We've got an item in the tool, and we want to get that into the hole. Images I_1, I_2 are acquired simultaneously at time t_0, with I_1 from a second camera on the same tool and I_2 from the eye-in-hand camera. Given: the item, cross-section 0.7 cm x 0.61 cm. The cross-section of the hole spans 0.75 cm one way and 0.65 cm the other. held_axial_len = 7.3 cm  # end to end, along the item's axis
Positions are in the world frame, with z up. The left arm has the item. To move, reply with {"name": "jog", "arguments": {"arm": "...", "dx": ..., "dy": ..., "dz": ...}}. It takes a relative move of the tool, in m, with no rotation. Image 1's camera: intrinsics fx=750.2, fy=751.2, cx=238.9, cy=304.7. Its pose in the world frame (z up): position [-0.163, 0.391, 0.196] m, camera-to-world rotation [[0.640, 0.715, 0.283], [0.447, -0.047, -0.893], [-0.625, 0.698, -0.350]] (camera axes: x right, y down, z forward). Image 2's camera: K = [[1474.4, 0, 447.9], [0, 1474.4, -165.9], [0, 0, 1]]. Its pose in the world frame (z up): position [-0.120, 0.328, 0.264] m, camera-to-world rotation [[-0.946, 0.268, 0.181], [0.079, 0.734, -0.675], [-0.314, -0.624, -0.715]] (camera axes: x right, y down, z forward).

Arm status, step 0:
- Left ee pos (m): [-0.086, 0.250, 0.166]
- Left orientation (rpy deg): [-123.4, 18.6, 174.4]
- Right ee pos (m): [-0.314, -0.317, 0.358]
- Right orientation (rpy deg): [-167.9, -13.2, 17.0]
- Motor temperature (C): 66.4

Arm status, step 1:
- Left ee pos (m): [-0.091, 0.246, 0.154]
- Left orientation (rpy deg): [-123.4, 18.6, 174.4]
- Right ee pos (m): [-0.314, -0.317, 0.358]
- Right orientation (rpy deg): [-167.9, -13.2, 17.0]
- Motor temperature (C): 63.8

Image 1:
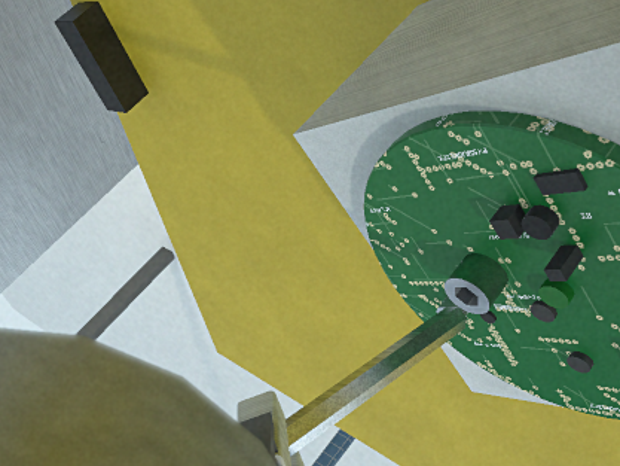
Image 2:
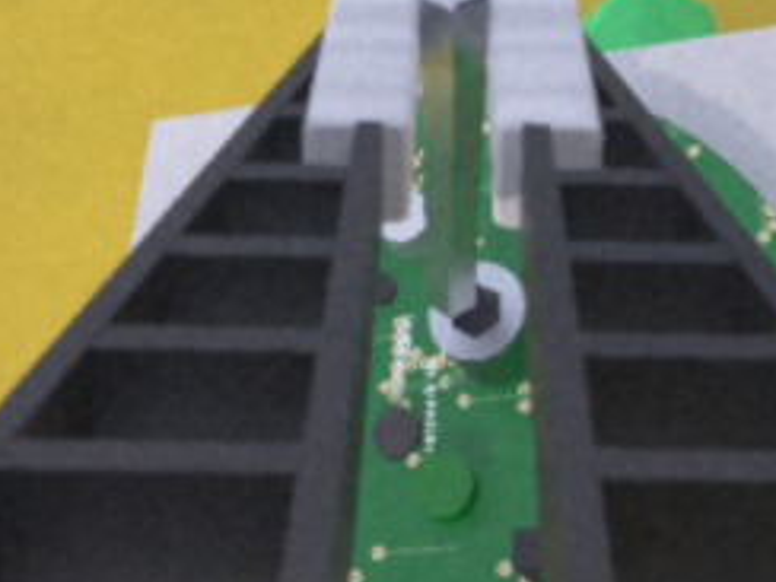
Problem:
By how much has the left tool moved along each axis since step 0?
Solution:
[-0.005, -0.004, -0.012]

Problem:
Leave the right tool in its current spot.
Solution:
{"name": "jog", "arguments": {"arm": "right", "dx": 0.000, "dy": 0.000, "dz": 0.000}}
